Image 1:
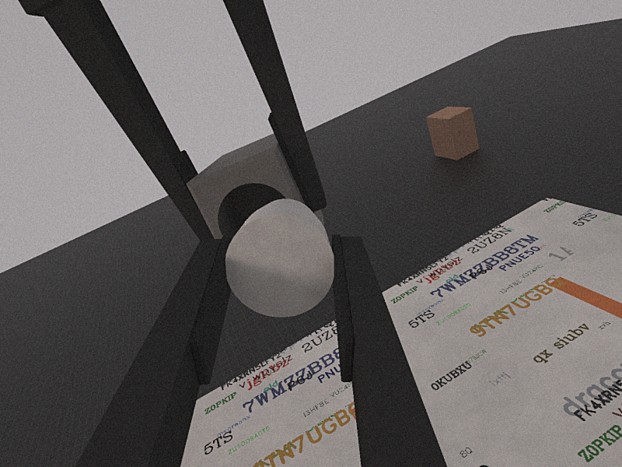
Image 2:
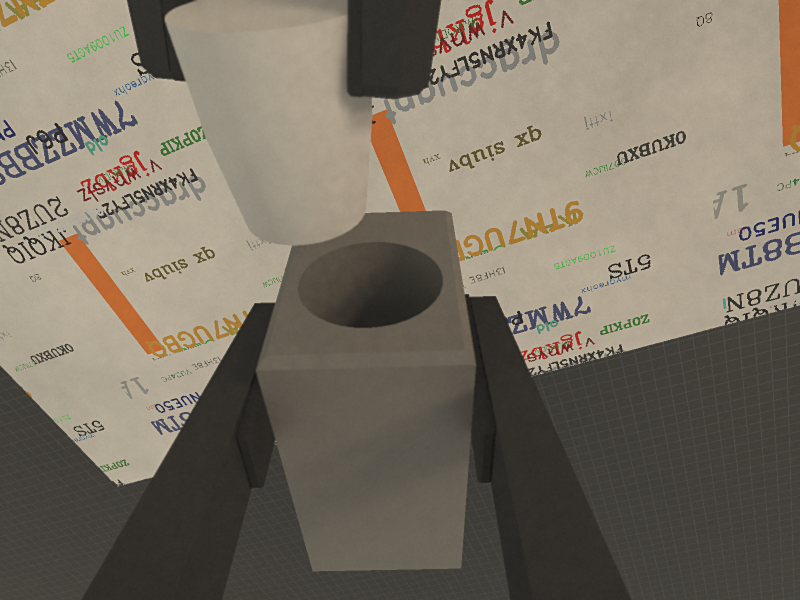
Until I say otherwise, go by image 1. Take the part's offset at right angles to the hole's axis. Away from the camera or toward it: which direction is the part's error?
Toward the camera.
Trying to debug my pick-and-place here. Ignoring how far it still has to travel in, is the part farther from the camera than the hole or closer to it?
Closer
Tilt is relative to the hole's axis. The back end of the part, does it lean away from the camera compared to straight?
No
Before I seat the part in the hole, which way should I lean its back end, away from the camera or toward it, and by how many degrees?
Away from the camera, by 2 degrees.
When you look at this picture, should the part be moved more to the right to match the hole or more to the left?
left
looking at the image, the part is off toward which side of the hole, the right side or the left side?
the right side
